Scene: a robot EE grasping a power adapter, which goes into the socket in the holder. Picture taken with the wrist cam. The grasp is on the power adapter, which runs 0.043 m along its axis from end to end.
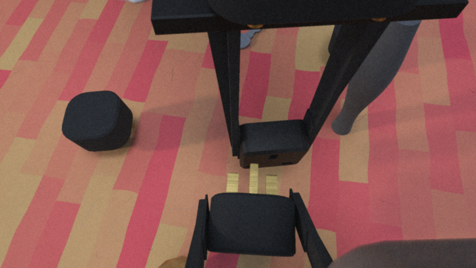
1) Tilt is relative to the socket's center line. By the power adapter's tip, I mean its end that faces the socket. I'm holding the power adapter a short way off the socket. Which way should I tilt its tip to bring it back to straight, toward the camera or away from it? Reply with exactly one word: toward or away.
toward
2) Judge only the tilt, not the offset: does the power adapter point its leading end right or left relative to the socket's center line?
Right
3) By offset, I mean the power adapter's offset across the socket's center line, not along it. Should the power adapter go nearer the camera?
No
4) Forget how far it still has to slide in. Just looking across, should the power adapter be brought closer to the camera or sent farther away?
farther away
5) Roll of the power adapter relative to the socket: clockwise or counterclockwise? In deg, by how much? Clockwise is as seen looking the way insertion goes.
Counterclockwise, 1°
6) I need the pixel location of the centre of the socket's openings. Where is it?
x=271, y=160
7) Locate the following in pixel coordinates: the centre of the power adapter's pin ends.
x=253, y=169
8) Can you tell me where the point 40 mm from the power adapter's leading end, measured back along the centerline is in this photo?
x=250, y=248
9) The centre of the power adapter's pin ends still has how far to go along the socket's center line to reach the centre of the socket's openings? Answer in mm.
6.0 mm
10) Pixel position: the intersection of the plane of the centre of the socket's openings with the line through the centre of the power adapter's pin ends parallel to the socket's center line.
x=251, y=159
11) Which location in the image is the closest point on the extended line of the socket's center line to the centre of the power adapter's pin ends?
x=272, y=170
